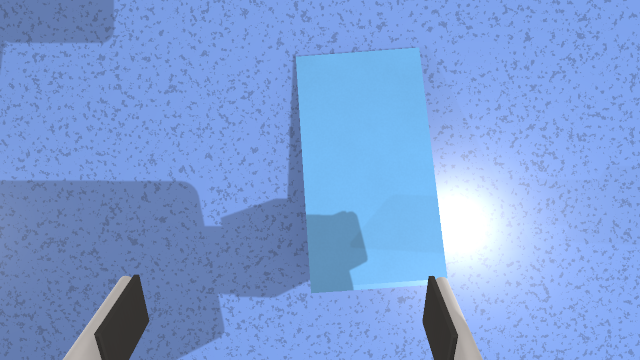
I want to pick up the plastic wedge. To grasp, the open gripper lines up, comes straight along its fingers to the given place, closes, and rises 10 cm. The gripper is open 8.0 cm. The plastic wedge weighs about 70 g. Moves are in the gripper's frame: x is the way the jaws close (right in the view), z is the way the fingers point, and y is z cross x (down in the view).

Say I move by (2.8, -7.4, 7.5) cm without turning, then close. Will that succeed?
No
